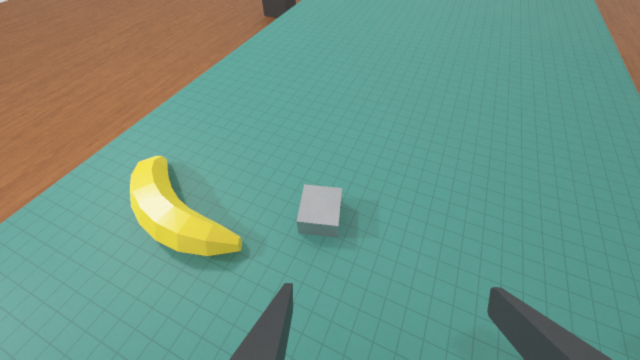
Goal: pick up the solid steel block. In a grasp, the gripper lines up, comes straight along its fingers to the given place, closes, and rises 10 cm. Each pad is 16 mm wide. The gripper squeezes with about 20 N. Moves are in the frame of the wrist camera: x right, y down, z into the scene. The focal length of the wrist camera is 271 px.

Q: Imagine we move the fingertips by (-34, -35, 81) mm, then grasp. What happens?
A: It's held firmly, and lifts cleanly.
